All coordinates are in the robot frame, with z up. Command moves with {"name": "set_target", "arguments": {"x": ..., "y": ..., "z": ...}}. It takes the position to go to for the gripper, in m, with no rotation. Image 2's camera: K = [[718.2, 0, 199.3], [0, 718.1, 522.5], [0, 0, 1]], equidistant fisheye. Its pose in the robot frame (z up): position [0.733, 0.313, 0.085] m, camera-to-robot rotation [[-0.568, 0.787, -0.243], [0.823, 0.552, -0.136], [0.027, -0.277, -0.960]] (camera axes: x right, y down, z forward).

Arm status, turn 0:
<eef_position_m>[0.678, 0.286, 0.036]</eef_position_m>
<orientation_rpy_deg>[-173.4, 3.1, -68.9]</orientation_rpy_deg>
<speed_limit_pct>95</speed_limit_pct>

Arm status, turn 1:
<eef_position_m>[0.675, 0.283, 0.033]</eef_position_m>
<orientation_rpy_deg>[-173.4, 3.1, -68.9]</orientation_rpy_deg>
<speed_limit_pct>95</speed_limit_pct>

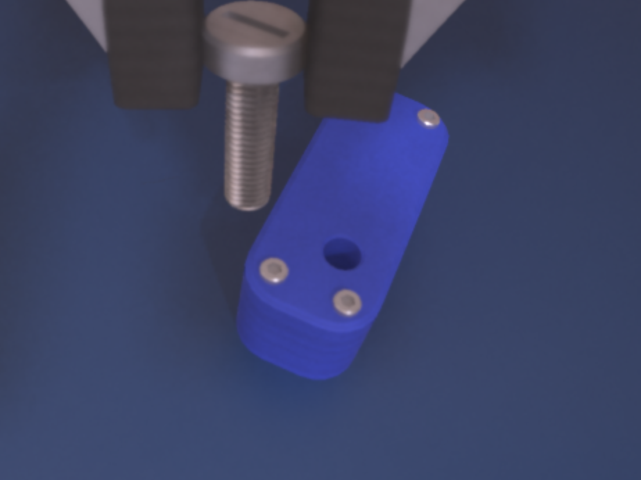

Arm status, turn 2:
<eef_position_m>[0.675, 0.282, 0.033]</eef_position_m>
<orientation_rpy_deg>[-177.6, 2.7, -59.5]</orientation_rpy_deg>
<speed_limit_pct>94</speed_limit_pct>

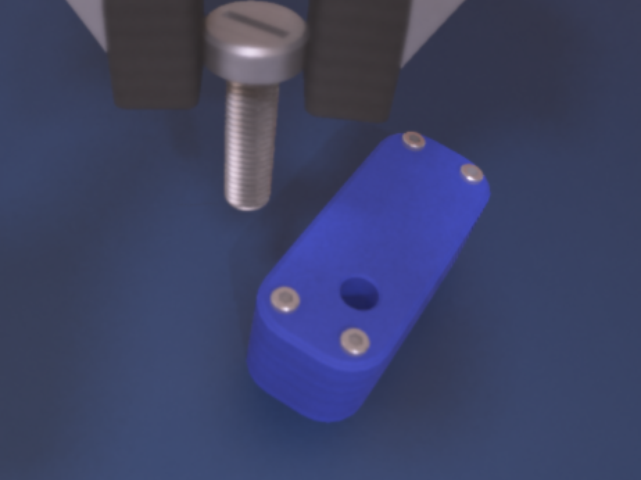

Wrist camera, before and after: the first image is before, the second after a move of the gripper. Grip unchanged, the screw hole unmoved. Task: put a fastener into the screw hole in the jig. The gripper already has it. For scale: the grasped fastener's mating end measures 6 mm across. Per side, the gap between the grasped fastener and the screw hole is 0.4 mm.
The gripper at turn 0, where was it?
[0.678, 0.286, 0.036]
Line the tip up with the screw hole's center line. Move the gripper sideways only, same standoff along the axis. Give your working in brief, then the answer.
Now at [0.675, 0.282, 0.033]
Move by [-0.014, 0.016, 0.000]
x: 0.675 - 0.014 = 0.661
y: 0.282 + 0.016 = 0.298
z: 0.033 + 0.000 = 0.033
Final answer: {"name": "set_target", "arguments": {"x": 0.661, "y": 0.298, "z": 0.033}}
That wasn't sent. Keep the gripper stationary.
{"name": "set_target", "arguments": {"x": 0.675, "y": 0.282, "z": 0.033}}
